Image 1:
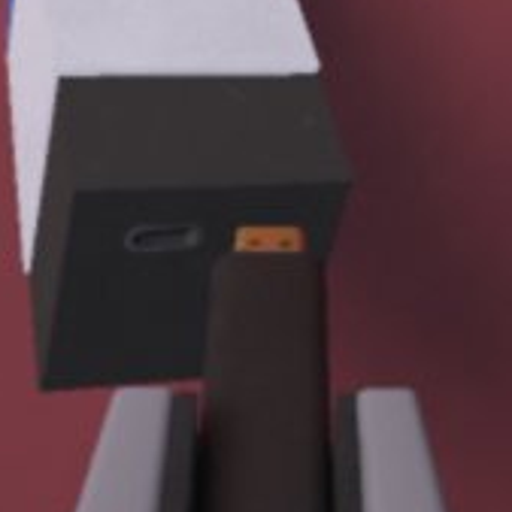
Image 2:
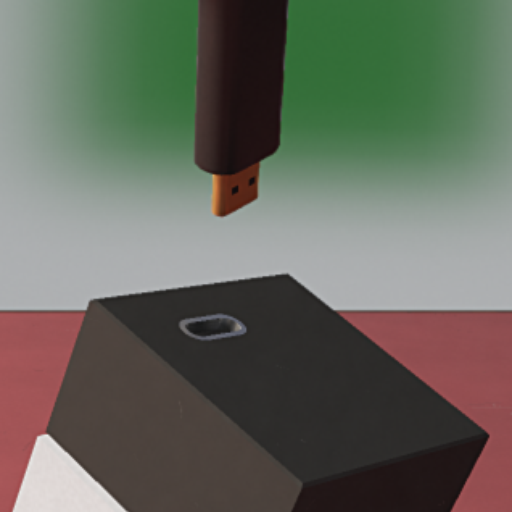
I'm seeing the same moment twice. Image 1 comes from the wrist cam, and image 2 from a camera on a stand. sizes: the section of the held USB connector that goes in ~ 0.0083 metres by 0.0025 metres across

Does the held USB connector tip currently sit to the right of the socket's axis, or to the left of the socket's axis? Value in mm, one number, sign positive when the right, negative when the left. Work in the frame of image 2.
-3.0
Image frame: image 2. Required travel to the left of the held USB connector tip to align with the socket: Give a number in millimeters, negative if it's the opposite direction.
-3.0
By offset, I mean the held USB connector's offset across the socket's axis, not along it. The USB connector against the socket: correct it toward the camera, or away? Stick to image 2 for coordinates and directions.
toward the camera
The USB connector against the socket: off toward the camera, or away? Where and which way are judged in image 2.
away
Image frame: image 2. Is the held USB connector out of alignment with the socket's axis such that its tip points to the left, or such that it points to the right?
right
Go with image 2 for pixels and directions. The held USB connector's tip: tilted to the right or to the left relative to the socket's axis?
right
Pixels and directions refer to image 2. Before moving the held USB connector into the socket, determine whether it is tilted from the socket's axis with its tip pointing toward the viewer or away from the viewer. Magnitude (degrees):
away, 6.0 degrees
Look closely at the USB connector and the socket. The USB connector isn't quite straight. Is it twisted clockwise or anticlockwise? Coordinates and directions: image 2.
anticlockwise
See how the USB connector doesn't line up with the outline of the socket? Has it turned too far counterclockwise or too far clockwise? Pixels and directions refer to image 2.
counterclockwise
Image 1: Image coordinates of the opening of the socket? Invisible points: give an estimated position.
x=164, y=237
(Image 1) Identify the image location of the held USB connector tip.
x=269, y=234
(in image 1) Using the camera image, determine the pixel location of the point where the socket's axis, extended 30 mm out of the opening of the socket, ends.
x=203, y=444
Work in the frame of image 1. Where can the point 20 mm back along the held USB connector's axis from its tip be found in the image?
x=267, y=350
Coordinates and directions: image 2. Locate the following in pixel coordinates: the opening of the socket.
x=213, y=327
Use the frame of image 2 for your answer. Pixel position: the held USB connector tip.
x=234, y=205
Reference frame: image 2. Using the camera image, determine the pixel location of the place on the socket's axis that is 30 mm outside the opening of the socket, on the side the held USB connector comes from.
x=296, y=113
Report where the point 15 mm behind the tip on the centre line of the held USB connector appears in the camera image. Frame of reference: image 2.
x=239, y=97
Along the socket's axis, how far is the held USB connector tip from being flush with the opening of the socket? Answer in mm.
10.4 mm
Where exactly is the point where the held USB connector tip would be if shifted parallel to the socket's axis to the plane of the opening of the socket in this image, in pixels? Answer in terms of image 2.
x=209, y=273
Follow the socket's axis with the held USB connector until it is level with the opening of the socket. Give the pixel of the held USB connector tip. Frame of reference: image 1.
x=253, y=172
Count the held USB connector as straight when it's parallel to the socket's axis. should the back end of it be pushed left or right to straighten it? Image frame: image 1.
right
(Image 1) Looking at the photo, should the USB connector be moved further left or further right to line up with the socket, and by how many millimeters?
Further left, 12.9 mm
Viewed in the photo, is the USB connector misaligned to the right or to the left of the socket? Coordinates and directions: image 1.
Right
